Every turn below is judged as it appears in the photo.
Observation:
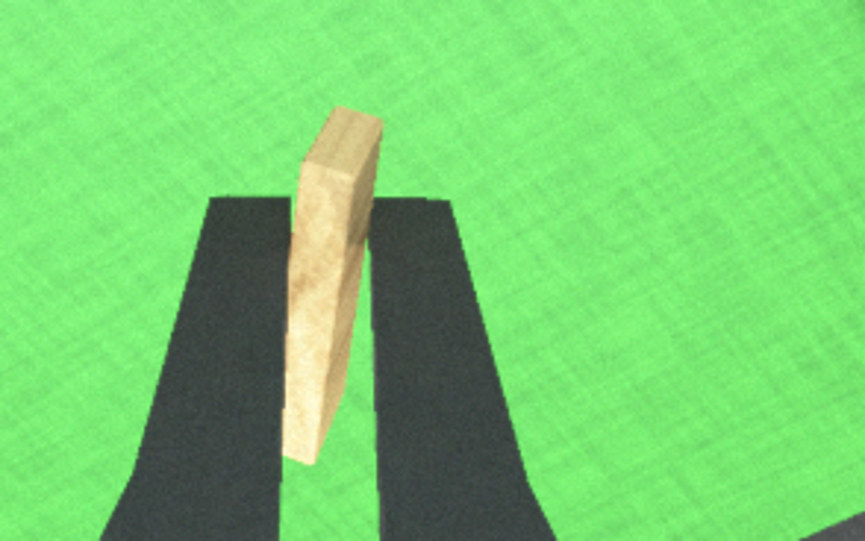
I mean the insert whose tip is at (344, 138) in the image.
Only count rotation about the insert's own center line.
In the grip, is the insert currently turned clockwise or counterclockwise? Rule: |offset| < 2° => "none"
clockwise

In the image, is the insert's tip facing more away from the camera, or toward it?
toward
